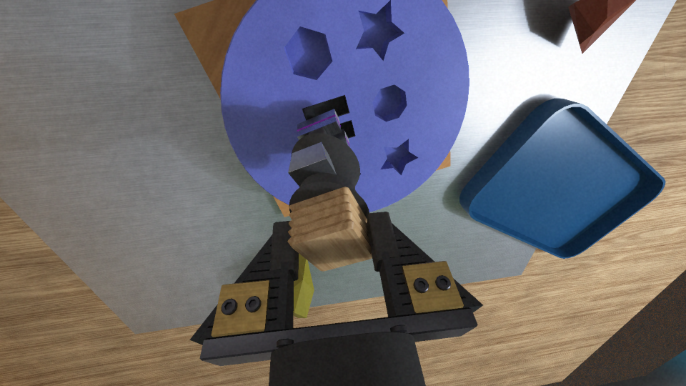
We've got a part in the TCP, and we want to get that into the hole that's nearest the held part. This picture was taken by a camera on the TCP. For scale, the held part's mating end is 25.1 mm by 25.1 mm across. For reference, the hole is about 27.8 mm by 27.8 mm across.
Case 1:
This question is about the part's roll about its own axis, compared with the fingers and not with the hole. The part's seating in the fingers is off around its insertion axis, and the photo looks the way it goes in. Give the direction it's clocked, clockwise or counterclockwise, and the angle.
counterclockwise, 20.2°
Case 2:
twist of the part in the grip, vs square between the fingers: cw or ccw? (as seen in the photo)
ccw
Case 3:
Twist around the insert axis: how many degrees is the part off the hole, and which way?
7.9°, counterclockwise
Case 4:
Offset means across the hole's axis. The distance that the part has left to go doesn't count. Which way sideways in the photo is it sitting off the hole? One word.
left
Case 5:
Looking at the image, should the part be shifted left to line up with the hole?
No
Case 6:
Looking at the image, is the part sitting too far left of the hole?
Yes
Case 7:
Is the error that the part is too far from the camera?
Yes
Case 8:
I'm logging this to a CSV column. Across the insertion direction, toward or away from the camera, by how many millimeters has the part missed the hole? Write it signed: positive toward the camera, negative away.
-2.2
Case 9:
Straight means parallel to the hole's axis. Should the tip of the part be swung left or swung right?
It should be swung left.
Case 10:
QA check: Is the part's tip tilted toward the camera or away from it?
The tip is tilted 15.0° toward the camera.
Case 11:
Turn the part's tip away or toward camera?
away
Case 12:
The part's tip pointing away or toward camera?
toward
